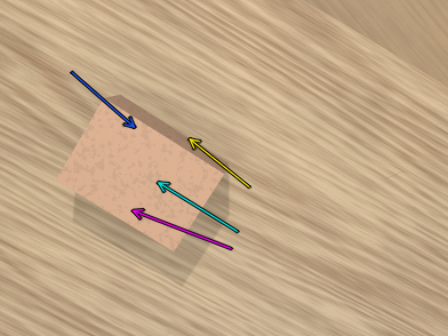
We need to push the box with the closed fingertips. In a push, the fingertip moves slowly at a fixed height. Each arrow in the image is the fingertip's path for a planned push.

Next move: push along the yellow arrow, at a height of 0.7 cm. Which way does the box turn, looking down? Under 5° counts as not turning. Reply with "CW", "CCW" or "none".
CCW
